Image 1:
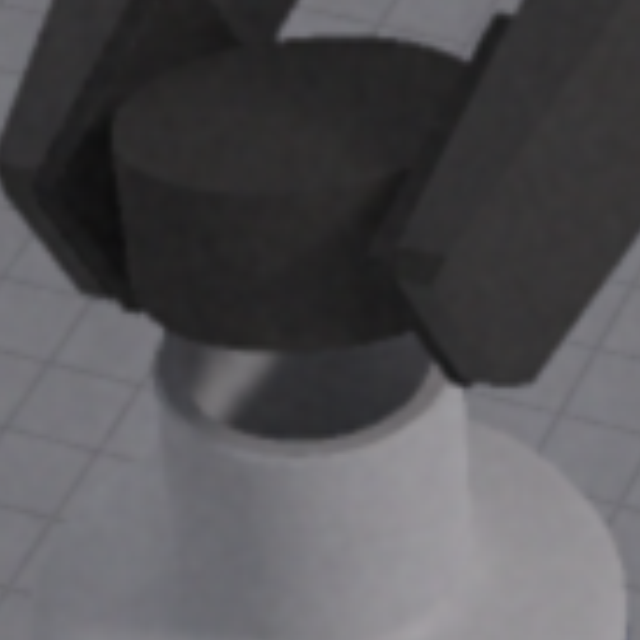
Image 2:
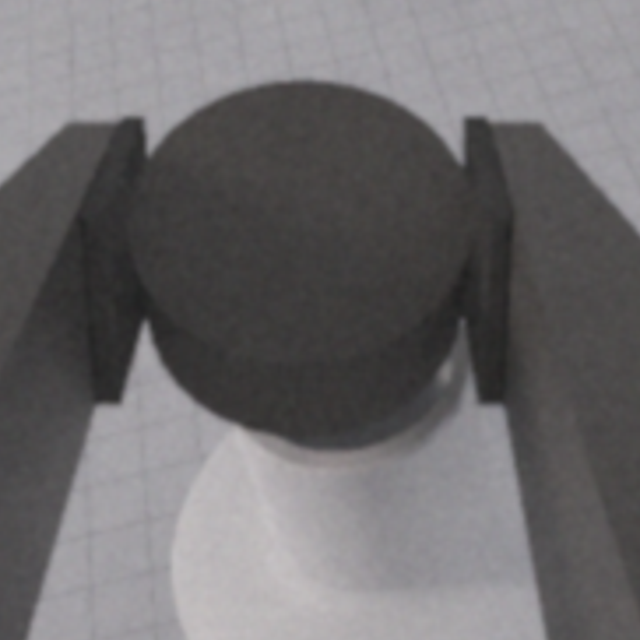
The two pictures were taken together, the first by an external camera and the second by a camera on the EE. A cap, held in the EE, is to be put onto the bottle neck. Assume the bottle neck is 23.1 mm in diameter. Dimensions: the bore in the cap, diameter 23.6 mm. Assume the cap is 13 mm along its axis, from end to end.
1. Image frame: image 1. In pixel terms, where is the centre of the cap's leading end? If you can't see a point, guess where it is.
(318, 269)
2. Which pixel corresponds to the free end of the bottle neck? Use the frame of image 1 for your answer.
(306, 355)
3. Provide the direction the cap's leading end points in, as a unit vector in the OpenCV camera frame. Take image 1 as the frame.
[0.09, 0.84, 0.53]
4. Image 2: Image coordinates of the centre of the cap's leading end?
(304, 295)
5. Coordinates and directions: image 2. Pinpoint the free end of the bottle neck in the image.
(348, 366)
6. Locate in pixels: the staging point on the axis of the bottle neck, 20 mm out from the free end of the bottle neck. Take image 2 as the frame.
(303, 208)
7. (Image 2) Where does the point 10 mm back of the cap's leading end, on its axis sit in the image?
(301, 229)
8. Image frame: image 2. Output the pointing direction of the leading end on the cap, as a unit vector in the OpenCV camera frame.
[0.00, 0.58, 0.81]
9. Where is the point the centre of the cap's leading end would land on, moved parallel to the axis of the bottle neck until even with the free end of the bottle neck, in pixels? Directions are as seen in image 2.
(325, 366)
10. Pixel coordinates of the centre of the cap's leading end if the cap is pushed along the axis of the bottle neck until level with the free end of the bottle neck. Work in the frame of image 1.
(326, 367)
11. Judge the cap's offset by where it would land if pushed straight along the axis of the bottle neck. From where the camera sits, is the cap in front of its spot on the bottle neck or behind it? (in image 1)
in front
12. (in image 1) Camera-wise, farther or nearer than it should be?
Nearer
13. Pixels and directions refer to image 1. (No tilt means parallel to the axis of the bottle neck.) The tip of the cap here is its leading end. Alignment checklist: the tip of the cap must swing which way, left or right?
left
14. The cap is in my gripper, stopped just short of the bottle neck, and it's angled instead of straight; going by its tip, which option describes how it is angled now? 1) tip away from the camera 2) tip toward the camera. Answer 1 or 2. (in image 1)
2
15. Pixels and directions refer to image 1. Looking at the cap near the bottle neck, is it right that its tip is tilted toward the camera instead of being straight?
Yes
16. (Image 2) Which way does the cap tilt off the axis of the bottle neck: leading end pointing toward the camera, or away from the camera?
away
